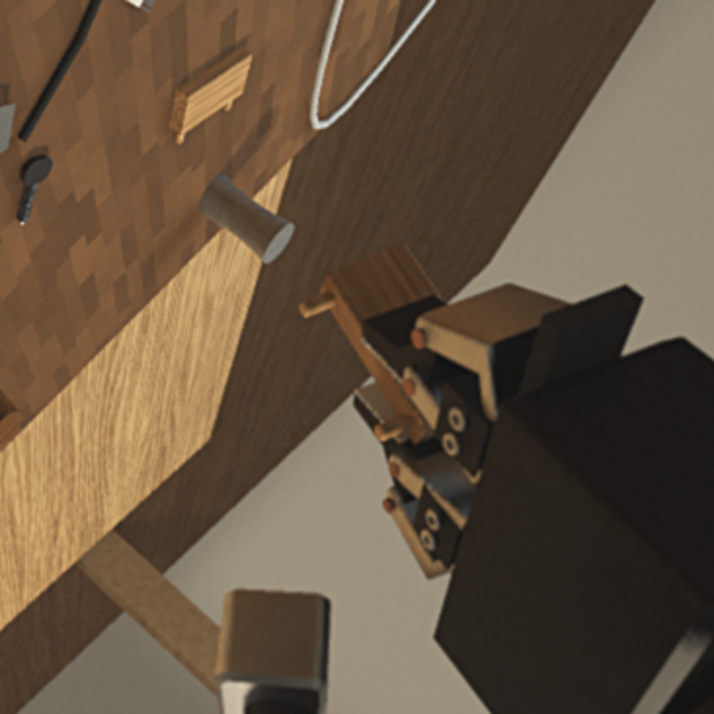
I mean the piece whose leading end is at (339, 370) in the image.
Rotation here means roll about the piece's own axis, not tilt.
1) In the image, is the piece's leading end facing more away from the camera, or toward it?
Toward

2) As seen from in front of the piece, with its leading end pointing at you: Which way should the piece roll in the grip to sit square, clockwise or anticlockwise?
Anticlockwise

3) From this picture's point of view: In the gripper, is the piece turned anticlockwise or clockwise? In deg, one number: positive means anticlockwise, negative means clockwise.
-21

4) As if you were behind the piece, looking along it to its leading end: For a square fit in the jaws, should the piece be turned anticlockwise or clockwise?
Clockwise

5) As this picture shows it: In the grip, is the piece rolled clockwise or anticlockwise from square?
Clockwise
